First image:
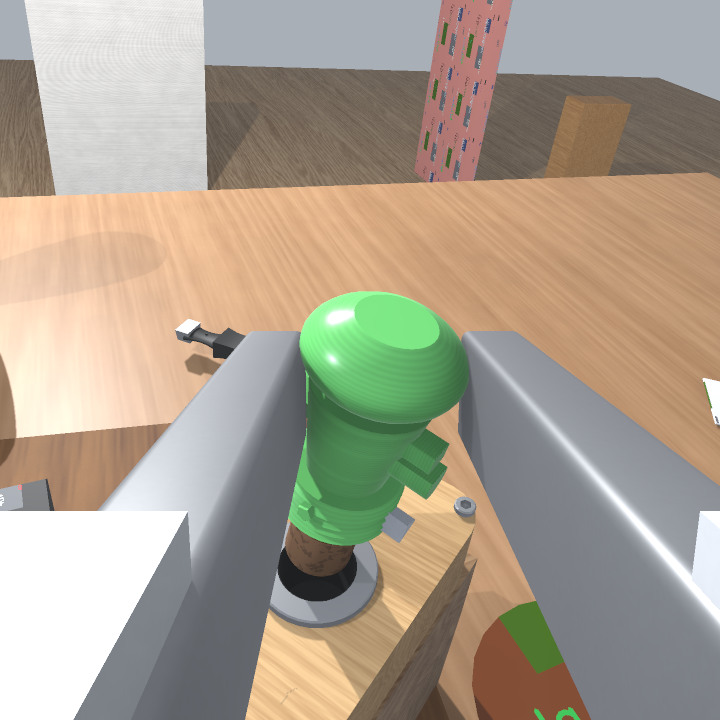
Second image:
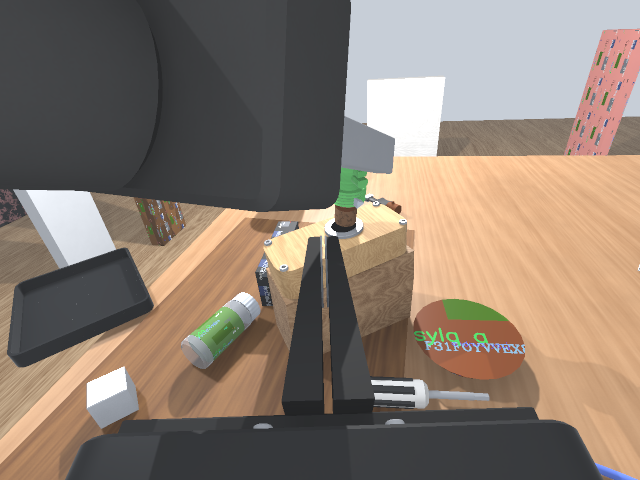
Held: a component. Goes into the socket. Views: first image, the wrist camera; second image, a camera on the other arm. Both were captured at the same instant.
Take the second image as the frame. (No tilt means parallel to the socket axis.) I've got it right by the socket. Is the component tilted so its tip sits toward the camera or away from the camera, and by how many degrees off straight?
Tip away from the camera, 6°

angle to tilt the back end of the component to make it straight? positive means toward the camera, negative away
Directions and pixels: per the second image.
-6°

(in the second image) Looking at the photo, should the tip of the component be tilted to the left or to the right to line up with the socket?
To the right.

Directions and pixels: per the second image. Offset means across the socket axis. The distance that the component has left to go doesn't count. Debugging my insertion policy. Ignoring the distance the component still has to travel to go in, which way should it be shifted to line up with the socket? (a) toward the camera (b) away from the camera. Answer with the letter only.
a

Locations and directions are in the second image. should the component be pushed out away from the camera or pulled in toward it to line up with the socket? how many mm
pulled in toward the camera, 3.1 mm

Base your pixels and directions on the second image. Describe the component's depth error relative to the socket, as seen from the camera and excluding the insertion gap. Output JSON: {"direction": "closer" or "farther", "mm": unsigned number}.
{"direction": "farther", "mm": 3.1}

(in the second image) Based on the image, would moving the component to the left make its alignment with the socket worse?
No

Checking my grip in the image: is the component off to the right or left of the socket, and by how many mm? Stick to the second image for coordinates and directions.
Right, 1.7 mm
